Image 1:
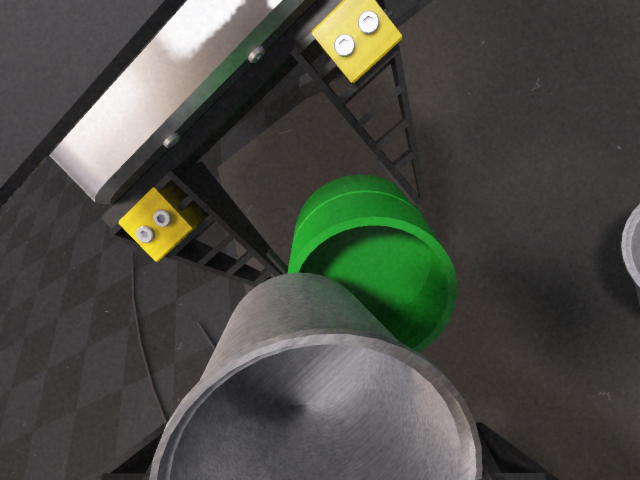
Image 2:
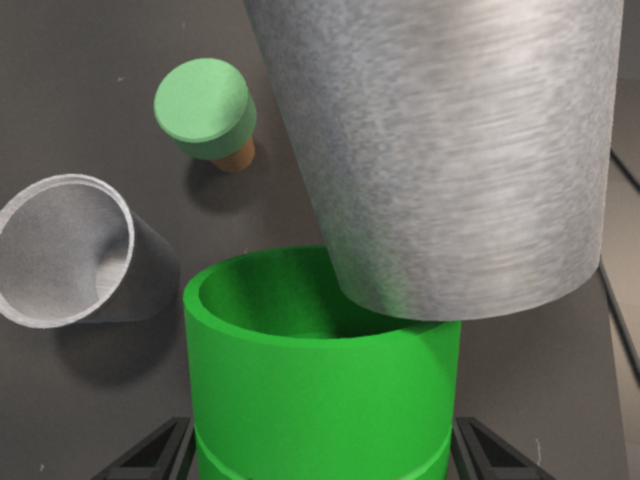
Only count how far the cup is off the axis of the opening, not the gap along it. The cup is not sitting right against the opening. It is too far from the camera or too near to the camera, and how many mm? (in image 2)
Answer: Too near to the camera, by 2.1 mm.

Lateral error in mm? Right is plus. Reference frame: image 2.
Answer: 21.5 mm

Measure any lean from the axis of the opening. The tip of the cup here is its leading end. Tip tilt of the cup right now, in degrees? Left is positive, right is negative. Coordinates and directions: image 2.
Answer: -12.0°

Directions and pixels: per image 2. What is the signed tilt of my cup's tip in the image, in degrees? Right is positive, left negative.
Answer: 12.0°

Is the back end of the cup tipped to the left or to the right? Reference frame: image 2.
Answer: left

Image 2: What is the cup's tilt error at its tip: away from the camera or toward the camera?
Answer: The tip is off by 5.4° away from the camera.

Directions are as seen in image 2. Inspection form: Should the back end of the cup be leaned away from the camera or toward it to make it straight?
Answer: The back end should be leaned 5.4° away from the camera.

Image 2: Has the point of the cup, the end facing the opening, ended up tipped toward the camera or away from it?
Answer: Away from it
